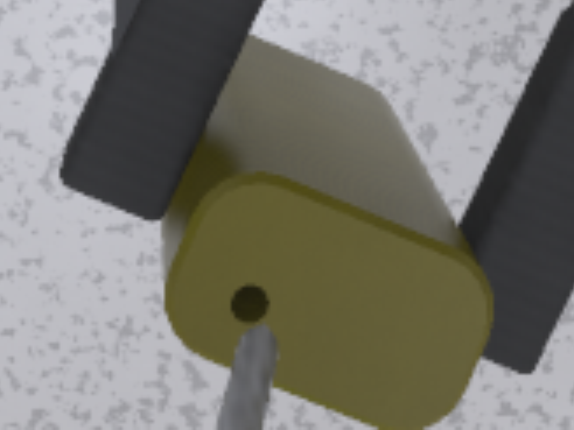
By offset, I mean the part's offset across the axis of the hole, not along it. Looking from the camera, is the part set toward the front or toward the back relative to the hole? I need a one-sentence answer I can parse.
It is set toward the front.
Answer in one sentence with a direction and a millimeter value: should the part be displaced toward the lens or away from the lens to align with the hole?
It should be displaced 6.0 mm away from the lens.
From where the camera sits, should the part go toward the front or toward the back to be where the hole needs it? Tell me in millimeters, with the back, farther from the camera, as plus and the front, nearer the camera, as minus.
+6.0 mm
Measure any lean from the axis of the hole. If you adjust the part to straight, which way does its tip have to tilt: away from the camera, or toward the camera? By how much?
Toward the camera, 4 degrees
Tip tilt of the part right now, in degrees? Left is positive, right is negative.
-9°
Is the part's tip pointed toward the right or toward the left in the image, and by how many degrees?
Toward the right, 9°
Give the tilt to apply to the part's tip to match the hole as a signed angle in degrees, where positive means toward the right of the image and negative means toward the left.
-9°
